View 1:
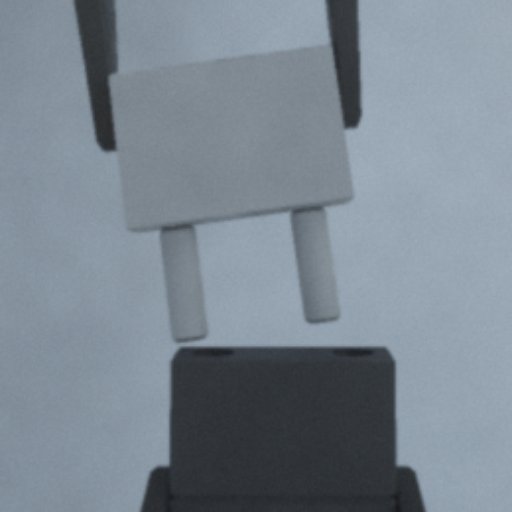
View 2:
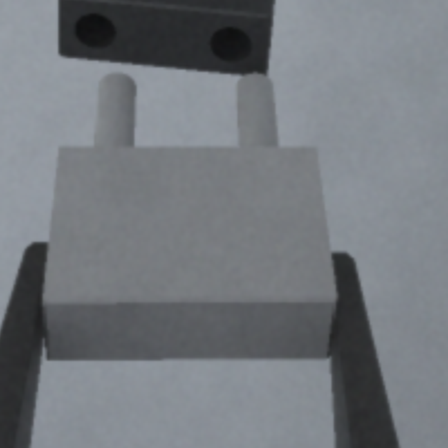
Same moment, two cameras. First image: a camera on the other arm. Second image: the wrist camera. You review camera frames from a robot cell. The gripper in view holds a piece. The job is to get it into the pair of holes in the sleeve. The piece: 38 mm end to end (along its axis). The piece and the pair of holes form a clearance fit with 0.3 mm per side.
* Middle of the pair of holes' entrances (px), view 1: [283, 352]
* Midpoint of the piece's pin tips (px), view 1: [257, 331]
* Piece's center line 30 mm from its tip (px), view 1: [229, 117]
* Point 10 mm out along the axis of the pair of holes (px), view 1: [283, 275]
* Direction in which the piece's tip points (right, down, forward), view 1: [0.14, 0.98, -0.17]
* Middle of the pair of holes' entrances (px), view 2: [162, 37]
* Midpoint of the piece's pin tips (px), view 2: [185, 84]
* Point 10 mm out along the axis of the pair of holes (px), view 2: [151, 85]
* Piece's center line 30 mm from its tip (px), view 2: [188, 272]
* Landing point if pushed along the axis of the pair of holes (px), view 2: [187, 75]
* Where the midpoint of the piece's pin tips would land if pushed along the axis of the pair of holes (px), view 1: [257, 345]
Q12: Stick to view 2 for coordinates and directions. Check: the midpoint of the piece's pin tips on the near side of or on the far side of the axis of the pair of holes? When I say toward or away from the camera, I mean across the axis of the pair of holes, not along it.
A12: Far side
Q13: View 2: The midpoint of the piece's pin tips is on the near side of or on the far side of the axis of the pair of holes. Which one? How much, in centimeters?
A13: Far side, 0.52 cm
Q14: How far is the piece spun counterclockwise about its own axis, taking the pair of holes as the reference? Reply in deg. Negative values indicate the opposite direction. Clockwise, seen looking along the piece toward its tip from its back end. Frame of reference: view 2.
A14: 0
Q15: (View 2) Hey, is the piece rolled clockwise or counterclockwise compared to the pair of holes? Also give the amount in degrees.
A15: 0°
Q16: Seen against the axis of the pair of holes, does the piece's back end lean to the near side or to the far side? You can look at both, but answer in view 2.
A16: Far side
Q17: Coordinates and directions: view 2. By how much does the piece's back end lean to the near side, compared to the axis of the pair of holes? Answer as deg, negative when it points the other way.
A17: -4
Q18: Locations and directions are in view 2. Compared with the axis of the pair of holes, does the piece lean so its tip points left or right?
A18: Left
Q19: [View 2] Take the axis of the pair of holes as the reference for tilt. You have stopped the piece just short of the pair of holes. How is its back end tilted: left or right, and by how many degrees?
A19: Right, 9°
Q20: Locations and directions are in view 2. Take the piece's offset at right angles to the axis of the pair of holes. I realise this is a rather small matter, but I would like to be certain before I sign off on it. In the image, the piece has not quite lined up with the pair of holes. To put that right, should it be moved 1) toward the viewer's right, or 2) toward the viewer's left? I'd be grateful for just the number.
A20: 2
